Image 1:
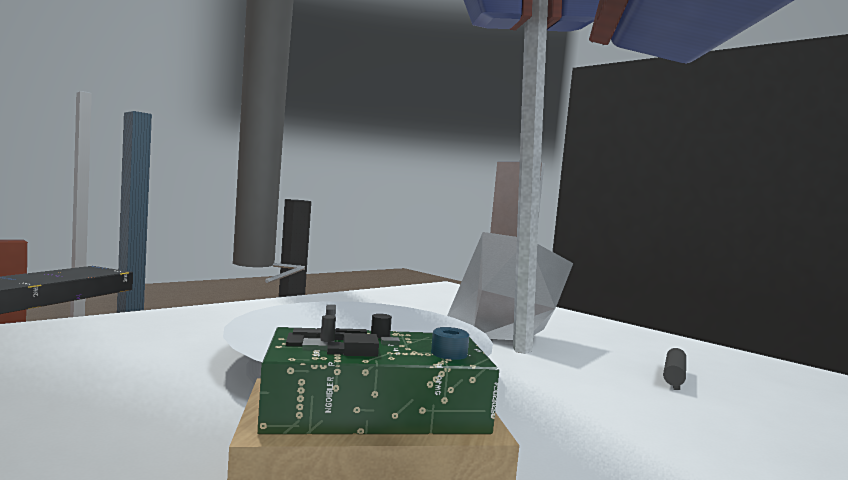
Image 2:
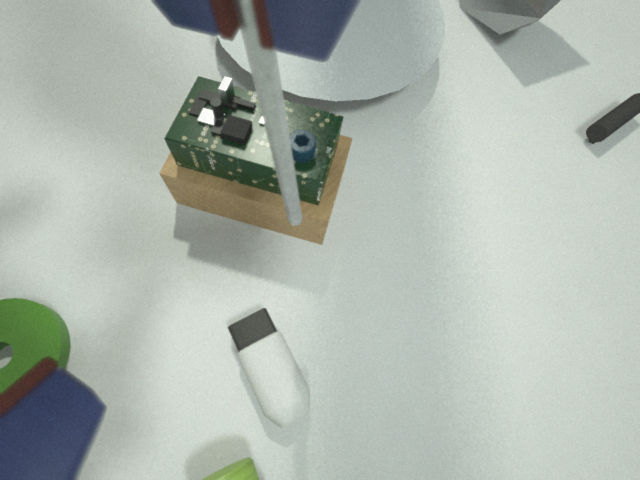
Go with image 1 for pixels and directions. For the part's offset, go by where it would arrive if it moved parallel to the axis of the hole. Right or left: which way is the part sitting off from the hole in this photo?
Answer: right
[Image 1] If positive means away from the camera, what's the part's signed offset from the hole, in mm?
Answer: -26.9 mm
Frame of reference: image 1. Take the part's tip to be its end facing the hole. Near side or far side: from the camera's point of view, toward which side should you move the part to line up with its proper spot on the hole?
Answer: Far side
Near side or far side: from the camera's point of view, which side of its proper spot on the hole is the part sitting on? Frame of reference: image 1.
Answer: Near side
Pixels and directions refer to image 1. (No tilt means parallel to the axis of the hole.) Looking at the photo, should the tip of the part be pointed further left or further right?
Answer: It should be pointed further left.
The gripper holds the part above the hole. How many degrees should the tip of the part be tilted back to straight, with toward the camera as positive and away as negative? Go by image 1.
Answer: +5°
